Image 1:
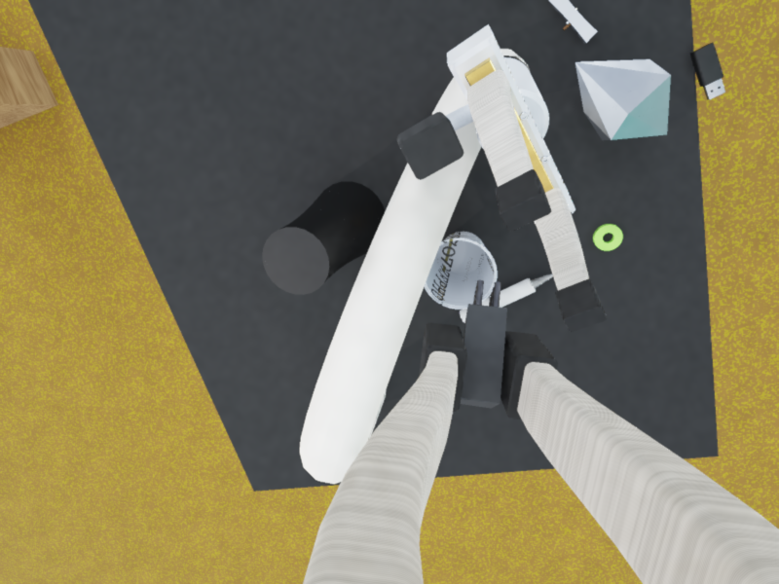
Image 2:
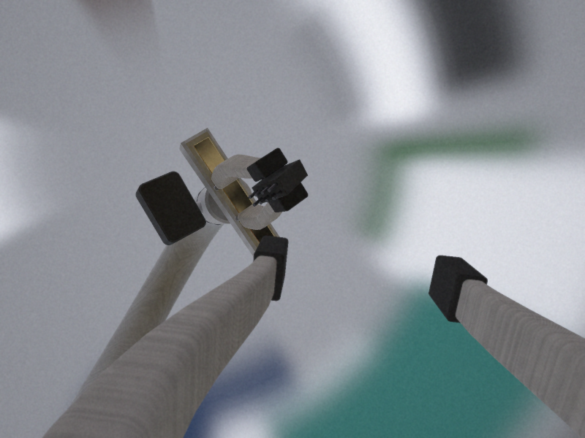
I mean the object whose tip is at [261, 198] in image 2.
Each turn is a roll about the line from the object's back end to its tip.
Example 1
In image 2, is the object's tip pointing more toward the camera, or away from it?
toward

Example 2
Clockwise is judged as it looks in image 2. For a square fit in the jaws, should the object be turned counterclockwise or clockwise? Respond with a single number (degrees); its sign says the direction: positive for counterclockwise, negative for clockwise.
6
